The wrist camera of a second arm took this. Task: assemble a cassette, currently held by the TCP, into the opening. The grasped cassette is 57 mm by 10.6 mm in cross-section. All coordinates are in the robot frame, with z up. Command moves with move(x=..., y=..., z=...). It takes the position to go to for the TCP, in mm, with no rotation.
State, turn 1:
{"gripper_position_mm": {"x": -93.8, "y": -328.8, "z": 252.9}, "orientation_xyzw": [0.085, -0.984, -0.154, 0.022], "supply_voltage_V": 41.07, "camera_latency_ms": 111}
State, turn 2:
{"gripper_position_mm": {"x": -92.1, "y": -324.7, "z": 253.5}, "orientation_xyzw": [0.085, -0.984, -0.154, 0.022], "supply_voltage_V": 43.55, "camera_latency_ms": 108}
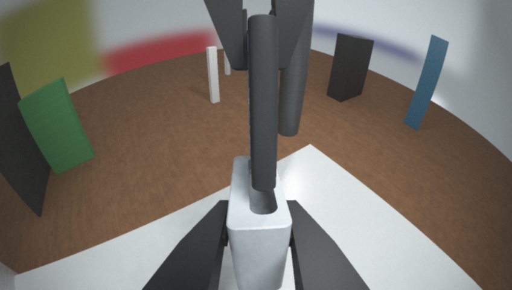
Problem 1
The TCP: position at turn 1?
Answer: {"x": -93.8, "y": -328.8, "z": 252.9}

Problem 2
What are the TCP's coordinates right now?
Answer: {"x": -92.1, "y": -324.7, "z": 253.5}
